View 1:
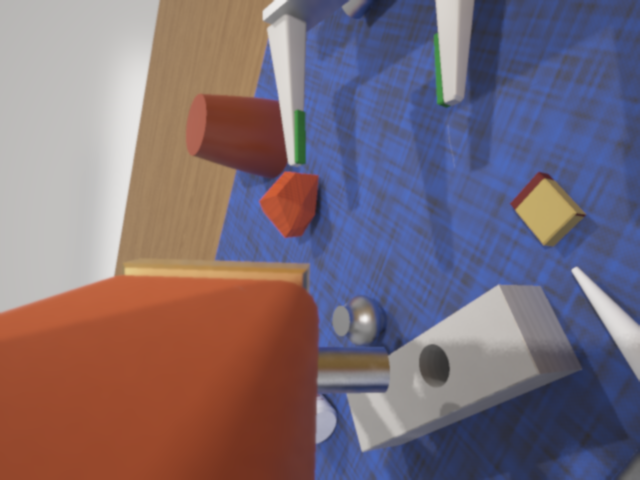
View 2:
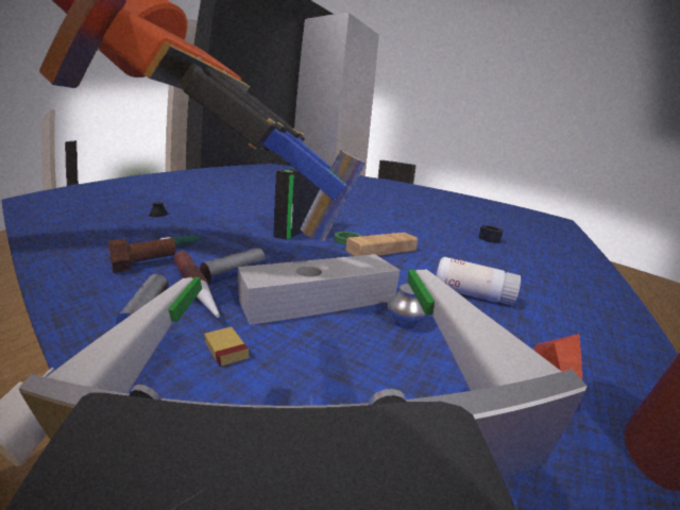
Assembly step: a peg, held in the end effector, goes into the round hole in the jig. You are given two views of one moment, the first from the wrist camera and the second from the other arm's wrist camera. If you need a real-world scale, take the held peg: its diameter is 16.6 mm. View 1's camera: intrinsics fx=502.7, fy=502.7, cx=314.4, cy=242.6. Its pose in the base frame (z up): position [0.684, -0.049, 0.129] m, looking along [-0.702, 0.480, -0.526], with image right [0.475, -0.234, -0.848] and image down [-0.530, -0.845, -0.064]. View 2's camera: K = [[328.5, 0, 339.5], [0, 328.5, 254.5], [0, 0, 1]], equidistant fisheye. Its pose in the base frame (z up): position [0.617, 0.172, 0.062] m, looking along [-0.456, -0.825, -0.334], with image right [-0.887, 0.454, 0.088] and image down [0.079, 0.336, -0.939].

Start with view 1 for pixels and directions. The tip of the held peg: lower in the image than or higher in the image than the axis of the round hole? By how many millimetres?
0.2 mm higher
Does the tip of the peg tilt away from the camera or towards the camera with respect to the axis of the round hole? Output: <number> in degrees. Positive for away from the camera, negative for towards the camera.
-22
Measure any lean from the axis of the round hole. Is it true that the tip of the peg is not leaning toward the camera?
No
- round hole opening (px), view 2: [308, 271]
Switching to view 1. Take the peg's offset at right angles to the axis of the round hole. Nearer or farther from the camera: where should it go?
nearer
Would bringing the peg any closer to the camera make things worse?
No
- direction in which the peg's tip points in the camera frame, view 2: [-0.46, 0.83, 0.30]
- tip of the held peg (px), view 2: [312, 233]
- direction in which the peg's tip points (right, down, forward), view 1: [0.99, 0.03, 0.16]
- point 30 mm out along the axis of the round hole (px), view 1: [374, 371]
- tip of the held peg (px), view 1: [383, 369]
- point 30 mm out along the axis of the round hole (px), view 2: [311, 225]
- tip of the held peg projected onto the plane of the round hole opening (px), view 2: [310, 271]
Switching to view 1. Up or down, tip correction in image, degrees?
Up 4°
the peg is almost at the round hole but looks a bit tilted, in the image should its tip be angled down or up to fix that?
its tip should be angled up.
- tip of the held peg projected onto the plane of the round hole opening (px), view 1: [432, 365]
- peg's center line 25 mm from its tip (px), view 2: [331, 197]
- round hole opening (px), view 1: [433, 365]
